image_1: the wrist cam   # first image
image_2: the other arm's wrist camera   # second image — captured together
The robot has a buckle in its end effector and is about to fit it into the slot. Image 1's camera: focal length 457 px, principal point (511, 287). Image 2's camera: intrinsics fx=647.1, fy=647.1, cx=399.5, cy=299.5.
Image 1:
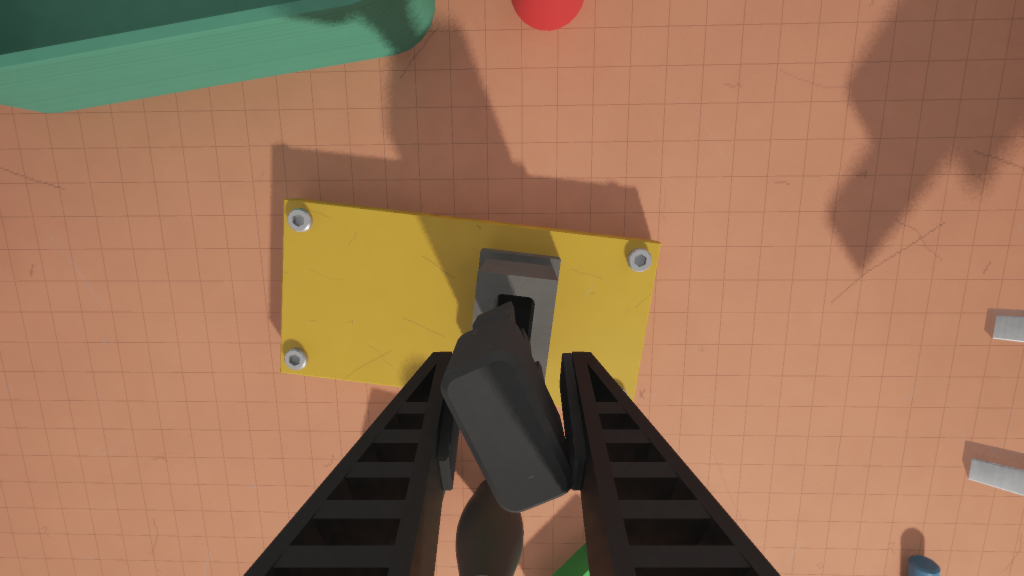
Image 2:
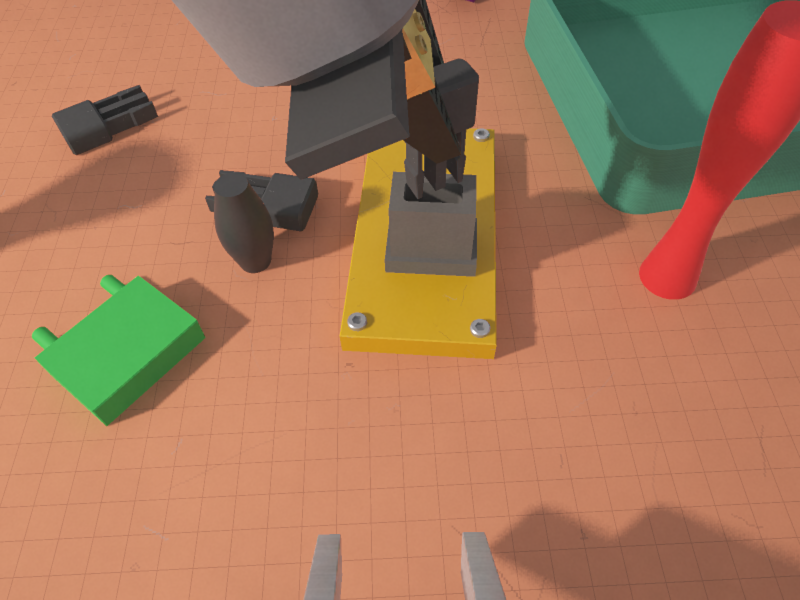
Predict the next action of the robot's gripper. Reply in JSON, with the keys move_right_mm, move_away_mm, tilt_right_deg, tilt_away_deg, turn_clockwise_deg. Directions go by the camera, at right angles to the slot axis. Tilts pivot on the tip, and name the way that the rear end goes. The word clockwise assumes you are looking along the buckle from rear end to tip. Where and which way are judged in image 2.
{"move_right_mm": -0.3, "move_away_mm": 0.0, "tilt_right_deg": 0, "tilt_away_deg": 2, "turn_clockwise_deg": 31}

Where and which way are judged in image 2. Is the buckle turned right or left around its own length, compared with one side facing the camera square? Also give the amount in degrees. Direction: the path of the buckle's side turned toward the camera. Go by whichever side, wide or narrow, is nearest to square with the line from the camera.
Right, 29°

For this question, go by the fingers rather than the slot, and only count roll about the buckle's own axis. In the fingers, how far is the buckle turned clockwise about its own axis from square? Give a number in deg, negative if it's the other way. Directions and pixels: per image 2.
-24
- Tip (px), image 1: (509, 342)
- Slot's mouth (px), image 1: (510, 337)
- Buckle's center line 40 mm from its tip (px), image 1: (508, 437)
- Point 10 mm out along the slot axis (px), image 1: (508, 351)
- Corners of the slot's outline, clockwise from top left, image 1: (495, 293), (535, 297), (525, 379), (486, 374)
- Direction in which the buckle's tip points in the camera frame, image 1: [0.00, -0.19, 0.98]
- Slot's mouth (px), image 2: (433, 192)
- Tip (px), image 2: (434, 182)
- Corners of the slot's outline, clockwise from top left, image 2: (405, 181), (463, 183), (462, 203), (403, 201)
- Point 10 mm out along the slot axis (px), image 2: (434, 169)
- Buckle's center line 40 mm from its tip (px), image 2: (437, 78)
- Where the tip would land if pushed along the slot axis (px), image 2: (434, 192)
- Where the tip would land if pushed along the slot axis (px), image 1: (510, 335)
